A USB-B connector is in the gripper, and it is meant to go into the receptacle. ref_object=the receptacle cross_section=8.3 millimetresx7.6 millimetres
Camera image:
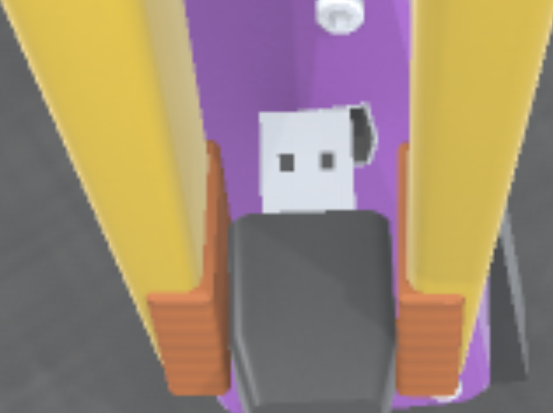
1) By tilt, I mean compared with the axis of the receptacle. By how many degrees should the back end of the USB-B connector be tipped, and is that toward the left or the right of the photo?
2°, toward the left.
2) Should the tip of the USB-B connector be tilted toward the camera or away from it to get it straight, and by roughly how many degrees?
Toward the camera, 2°
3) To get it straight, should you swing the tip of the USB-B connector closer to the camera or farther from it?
closer
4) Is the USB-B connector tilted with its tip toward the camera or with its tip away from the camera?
It's tilted 2° with its tip away from the camera.
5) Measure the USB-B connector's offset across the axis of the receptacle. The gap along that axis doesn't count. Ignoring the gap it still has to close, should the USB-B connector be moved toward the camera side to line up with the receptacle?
No
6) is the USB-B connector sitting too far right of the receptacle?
no
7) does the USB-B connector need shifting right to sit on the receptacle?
yes
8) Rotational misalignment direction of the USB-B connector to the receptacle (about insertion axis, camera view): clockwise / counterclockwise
clockwise
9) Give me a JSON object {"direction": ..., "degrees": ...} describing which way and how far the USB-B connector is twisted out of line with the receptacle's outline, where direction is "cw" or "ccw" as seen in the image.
{"direction": "cw", "degrees": 10}
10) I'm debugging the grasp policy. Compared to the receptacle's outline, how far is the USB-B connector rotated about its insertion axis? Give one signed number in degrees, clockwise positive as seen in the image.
10°
